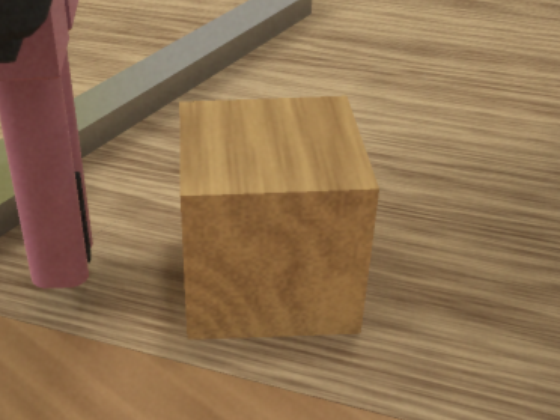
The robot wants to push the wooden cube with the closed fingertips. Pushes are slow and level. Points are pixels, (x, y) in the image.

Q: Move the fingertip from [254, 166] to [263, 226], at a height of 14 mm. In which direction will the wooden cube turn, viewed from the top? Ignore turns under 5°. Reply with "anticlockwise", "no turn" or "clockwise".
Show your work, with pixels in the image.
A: In the image, it goes mostly down.
The center of mass is at [268, 215]. Projected to the push's height, it's at [267, 246].
The push's line passes through the center of mass.
Pushing down, through the center of mass, slides it with almost no turn.
Answer: no turn
